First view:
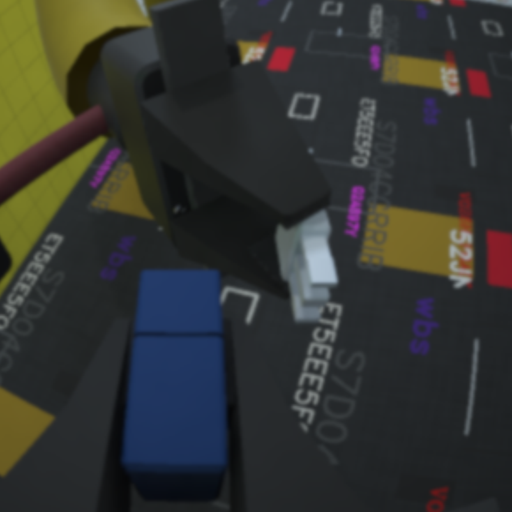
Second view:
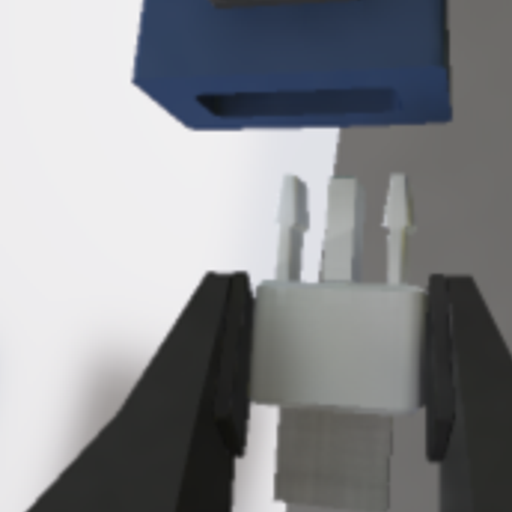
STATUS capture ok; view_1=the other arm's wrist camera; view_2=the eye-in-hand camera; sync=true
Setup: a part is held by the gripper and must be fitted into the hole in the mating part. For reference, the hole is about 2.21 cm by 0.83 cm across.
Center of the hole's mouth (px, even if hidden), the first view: (182, 310)
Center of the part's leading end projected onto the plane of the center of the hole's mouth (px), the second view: (347, 176)
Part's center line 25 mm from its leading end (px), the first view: (301, 234)
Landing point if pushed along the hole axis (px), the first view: (316, 305)

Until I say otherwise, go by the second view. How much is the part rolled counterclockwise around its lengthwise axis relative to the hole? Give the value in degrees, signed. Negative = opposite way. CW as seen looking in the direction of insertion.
+3

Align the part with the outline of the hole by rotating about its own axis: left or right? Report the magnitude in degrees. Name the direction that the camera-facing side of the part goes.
Right, 3°
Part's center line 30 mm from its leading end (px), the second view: (336, 378)

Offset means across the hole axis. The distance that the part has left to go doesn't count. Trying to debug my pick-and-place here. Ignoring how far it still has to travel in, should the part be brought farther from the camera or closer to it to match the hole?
Closer

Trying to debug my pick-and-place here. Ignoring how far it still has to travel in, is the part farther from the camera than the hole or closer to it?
Farther
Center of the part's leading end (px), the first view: (315, 303)

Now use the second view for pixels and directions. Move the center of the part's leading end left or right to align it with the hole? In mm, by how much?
Left, 6.4 mm

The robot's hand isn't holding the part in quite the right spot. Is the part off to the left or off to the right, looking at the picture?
It's off to the right.
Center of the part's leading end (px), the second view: (347, 180)
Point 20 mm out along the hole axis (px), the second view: (292, 288)
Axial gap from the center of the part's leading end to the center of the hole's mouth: 0.5 mm
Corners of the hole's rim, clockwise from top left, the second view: (190, 94), (396, 86), (404, 111), (215, 117)

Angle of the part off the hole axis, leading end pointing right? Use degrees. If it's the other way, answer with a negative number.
+2

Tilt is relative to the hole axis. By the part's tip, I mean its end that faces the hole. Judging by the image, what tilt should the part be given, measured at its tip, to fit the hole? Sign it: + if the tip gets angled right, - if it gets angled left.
-2°
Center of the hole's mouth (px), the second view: (299, 103)
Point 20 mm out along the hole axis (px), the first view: (183, 254)

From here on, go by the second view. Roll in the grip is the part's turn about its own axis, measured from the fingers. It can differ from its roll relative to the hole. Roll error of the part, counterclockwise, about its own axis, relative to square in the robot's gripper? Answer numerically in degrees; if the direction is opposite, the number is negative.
+12
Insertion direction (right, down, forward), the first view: [-0.02, 0.60, -0.80]

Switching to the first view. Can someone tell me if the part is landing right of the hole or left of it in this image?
It's landing right of it.

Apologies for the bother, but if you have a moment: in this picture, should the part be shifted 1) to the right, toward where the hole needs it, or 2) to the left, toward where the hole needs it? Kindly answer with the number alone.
2
